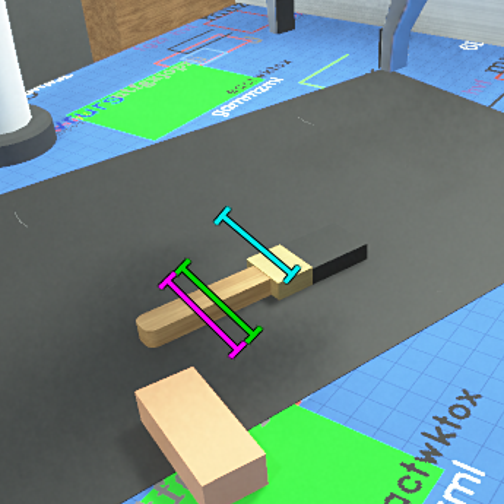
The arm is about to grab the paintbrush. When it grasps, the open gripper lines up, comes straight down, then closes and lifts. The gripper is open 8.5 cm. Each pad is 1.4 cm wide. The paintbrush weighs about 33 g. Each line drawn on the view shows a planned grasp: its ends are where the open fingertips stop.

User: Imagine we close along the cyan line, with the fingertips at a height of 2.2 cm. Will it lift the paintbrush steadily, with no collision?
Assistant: No.
